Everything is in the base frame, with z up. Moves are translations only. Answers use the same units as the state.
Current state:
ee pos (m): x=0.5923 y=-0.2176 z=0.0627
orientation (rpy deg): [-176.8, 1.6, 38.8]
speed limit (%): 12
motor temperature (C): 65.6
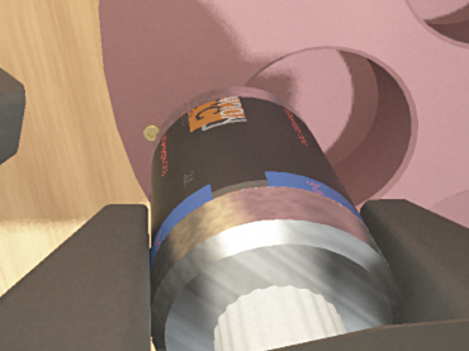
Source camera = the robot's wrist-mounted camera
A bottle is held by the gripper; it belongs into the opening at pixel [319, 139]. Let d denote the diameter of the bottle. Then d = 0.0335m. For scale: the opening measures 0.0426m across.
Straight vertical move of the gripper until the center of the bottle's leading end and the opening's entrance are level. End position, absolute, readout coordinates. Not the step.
x=0.5923 y=-0.2176 z=0.0505

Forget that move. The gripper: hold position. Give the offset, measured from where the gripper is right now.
x=0.0000 y=0.0000 z=0.0000
